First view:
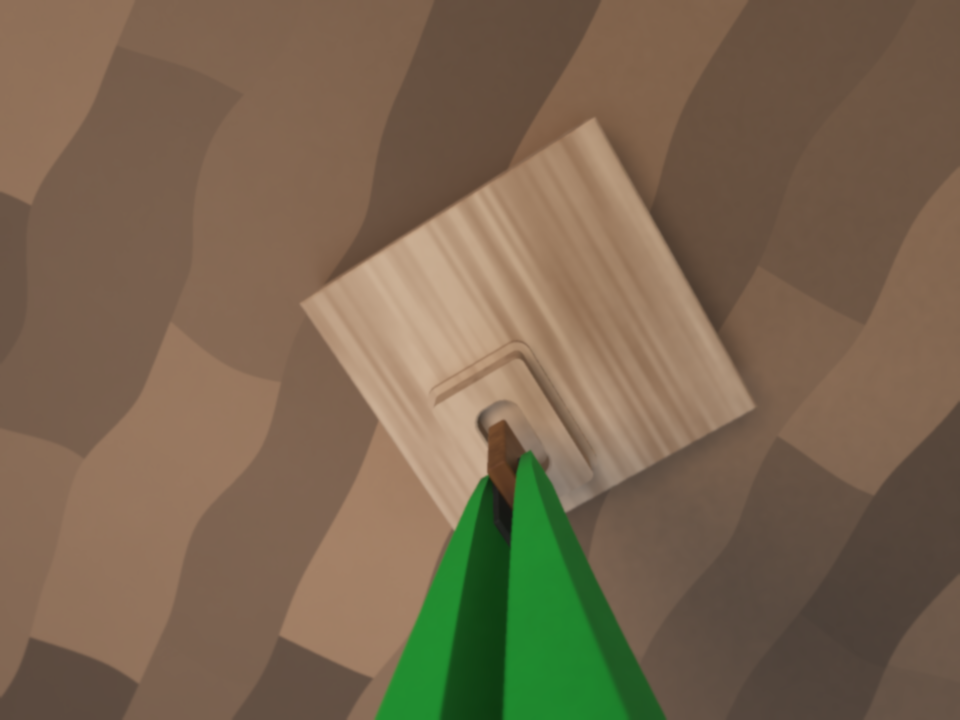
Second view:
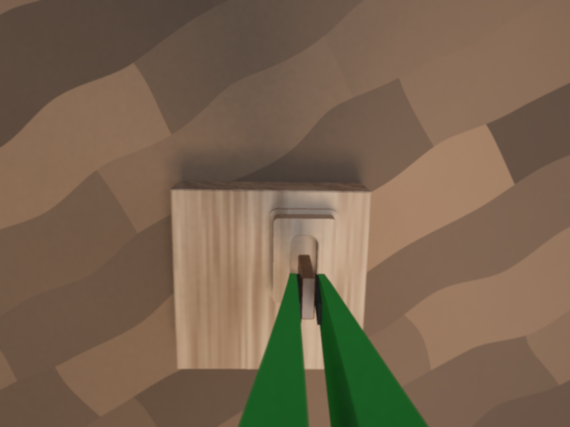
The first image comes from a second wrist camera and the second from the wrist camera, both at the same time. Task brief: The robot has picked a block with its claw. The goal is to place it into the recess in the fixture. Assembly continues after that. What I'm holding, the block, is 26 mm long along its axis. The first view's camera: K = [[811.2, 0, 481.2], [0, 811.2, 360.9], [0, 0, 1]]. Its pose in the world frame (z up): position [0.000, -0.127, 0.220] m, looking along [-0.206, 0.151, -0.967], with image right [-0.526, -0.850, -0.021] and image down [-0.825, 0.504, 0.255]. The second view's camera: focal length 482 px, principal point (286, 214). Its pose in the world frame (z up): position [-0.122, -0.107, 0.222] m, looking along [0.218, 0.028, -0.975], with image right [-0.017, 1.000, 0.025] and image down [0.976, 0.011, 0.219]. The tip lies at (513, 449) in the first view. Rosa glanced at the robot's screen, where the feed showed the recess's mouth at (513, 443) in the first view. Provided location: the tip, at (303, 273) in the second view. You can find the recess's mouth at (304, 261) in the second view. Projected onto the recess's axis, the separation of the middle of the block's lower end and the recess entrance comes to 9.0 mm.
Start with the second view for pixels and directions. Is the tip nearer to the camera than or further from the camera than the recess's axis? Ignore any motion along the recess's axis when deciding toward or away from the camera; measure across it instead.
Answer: Further

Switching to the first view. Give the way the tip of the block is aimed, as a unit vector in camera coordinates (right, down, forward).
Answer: [0.02, -0.26, 0.97]

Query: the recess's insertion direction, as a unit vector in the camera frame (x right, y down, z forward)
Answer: [0.02, -0.25, 0.97]

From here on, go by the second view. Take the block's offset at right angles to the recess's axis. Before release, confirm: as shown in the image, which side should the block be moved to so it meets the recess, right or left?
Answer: Right

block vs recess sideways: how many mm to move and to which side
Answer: 1.1 mm, right

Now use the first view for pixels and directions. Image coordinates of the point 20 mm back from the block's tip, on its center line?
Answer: (514, 484)

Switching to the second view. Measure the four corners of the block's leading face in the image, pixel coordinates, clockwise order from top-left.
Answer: (298, 254), (310, 254), (308, 291), (297, 291)

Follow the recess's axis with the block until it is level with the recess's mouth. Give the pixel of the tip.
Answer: (302, 265)

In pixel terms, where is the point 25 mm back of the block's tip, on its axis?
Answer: (308, 297)

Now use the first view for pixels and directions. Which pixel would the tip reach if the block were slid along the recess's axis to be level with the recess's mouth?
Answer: (512, 436)

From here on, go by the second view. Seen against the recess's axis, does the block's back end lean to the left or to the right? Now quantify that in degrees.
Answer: 0°

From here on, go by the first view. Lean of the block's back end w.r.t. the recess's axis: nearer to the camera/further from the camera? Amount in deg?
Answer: 0°
